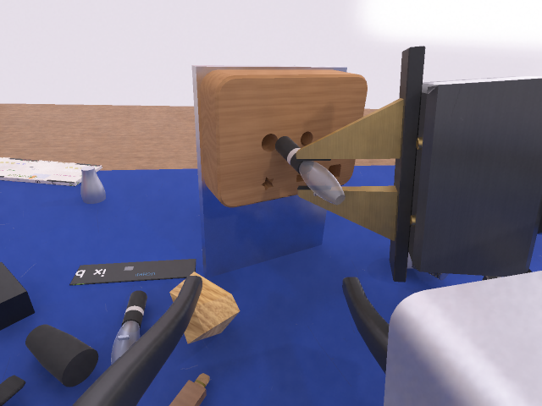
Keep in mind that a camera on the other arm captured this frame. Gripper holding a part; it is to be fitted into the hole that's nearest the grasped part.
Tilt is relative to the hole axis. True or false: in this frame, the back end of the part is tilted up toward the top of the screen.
False
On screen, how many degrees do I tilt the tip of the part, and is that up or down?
10°, down
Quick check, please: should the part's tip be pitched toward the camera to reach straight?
No
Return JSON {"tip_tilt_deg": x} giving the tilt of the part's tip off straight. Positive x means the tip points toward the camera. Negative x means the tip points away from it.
{"tip_tilt_deg": 9}
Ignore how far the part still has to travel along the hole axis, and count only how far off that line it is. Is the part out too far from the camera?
Yes
